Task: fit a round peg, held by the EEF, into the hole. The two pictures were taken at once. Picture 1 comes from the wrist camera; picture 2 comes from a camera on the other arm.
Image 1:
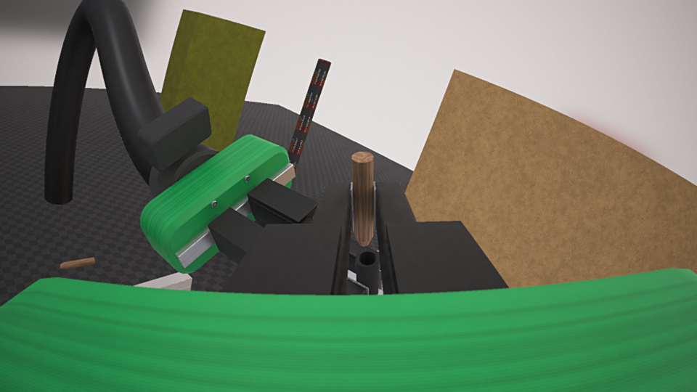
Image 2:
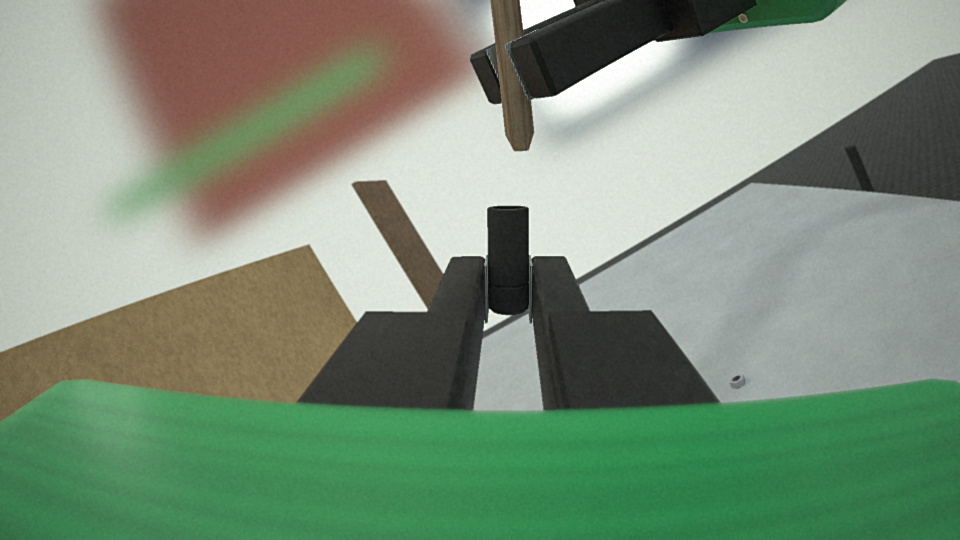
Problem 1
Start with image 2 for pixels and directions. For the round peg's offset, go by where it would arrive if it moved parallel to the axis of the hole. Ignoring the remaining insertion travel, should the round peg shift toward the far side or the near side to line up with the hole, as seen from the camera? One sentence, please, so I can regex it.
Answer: It should shift toward the near side.

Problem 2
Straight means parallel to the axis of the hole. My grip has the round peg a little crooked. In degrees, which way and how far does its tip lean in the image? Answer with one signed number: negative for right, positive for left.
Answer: -5°

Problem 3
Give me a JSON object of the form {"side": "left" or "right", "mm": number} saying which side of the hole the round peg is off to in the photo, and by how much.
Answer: {"side": "right", "mm": 4.5}

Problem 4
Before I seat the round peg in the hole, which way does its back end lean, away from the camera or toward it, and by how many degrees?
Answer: Toward the camera, by 4 degrees.

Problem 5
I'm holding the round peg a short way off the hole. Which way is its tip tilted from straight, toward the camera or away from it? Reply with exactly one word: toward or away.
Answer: away
